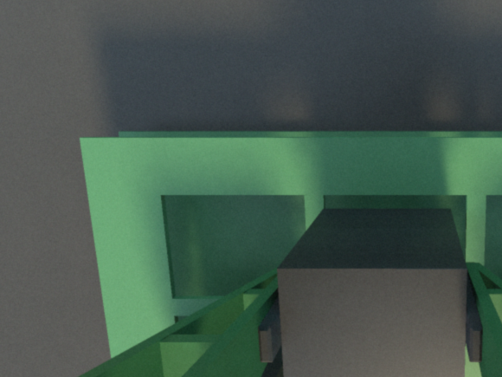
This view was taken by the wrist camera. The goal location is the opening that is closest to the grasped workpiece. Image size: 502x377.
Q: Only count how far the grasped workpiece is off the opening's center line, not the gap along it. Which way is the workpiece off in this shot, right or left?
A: It's off to the left.
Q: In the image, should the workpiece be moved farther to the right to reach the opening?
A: Yes
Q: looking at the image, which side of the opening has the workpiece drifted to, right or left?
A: left
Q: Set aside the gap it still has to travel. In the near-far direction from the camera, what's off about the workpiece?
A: It's too far from the camera.
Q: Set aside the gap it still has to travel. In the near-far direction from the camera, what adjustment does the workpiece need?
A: Move it nearer the camera.
